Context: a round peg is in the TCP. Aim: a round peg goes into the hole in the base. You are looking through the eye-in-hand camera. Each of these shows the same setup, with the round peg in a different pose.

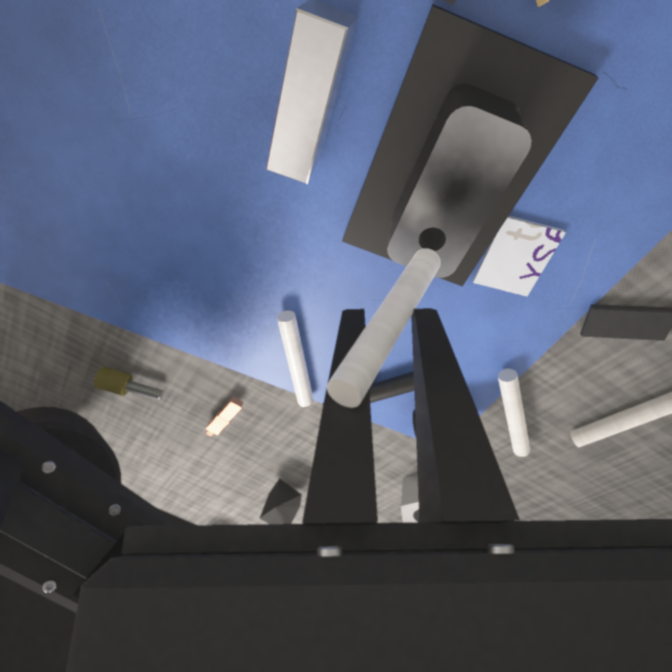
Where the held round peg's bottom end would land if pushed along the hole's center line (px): [427, 241]

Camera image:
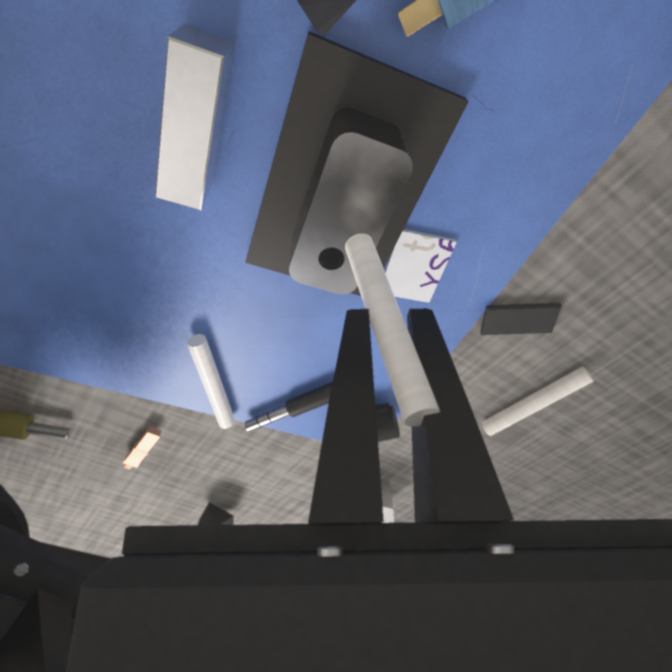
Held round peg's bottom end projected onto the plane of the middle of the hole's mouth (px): [357, 231]

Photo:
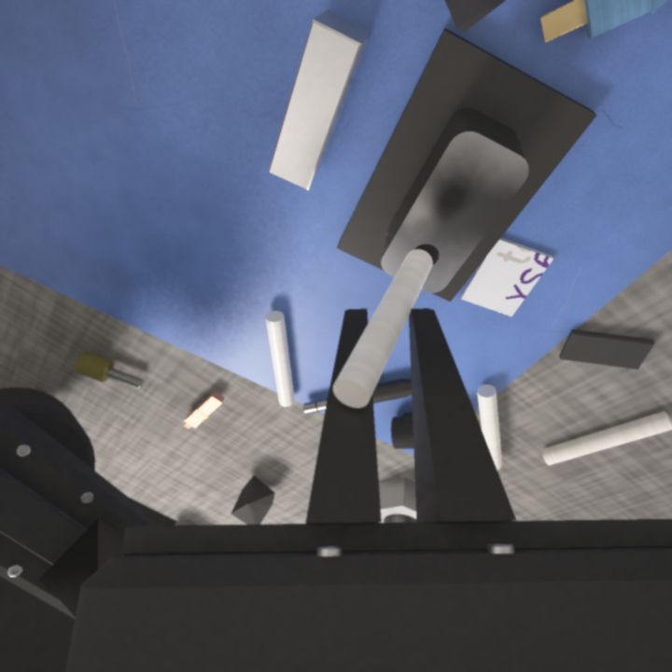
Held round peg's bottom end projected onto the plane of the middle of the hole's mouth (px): [420, 244]

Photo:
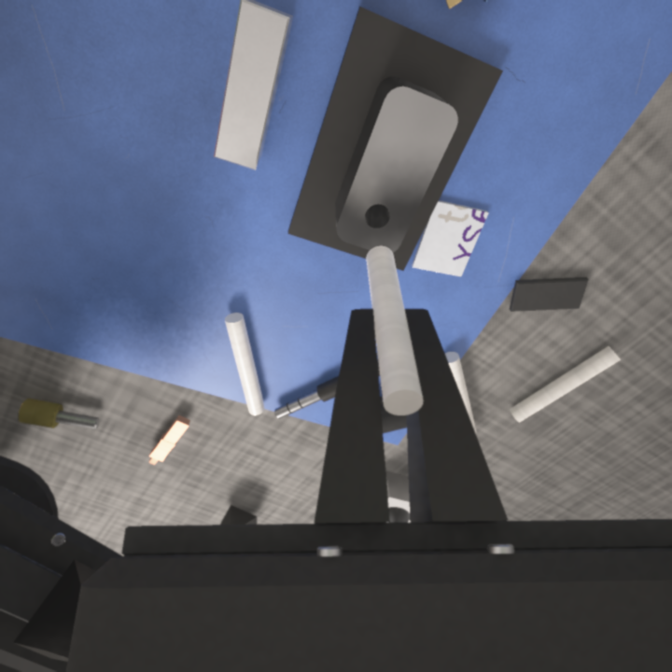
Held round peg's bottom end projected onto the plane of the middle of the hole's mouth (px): [373, 228]

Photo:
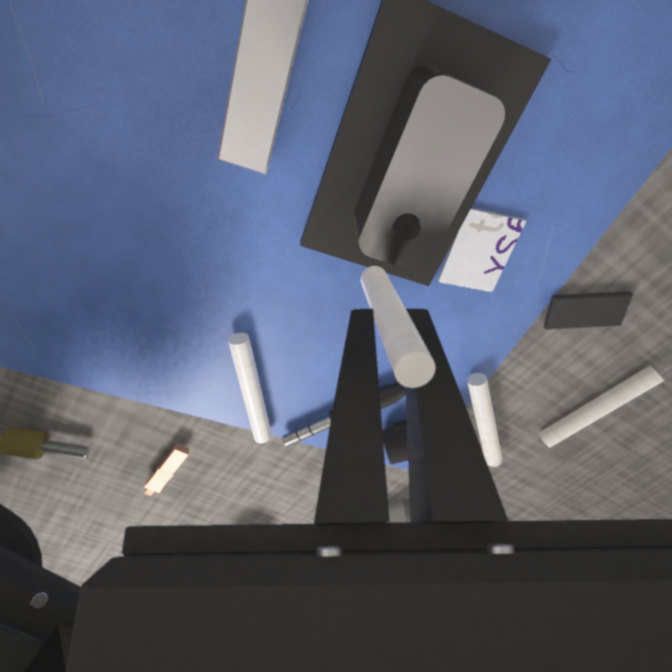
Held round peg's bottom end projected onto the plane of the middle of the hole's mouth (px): [373, 277]

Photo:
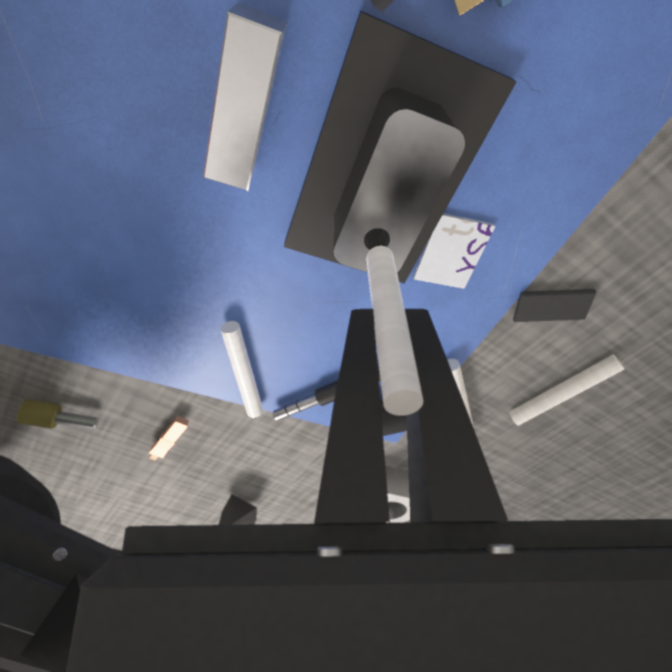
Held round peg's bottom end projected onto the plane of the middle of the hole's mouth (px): [377, 240]

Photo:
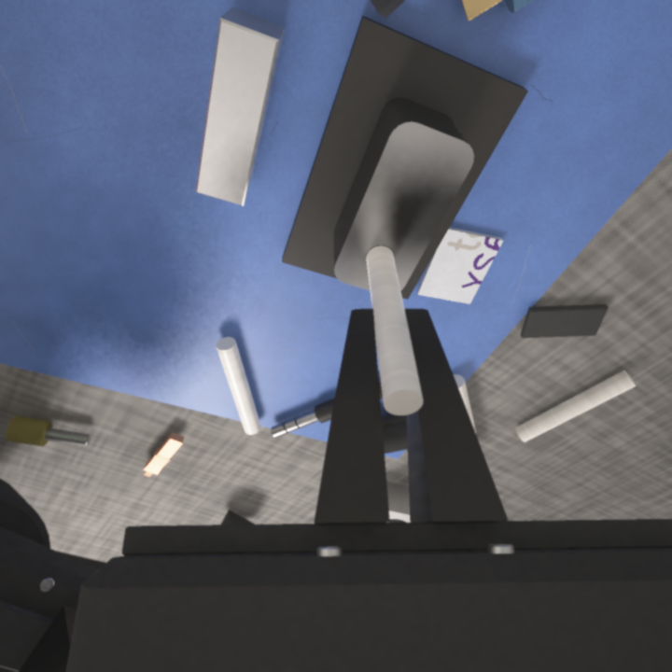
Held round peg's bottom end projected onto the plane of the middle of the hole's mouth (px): [379, 257]

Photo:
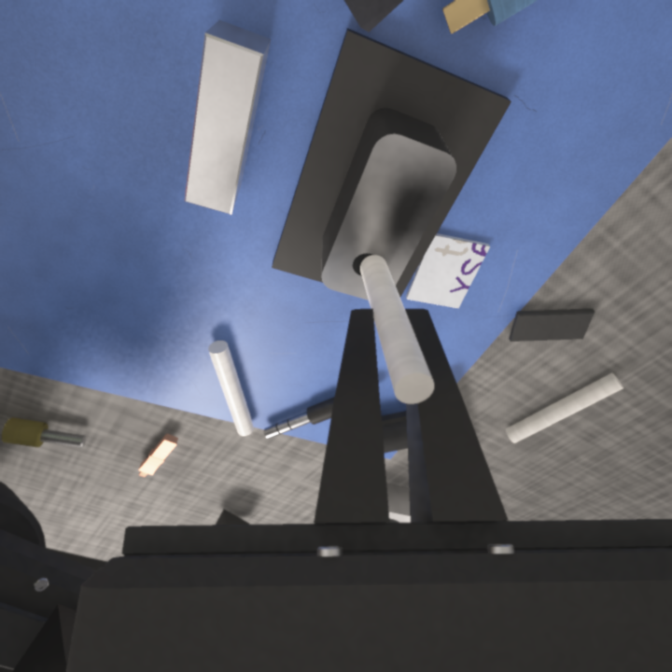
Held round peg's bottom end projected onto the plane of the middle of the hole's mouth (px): [373, 265]
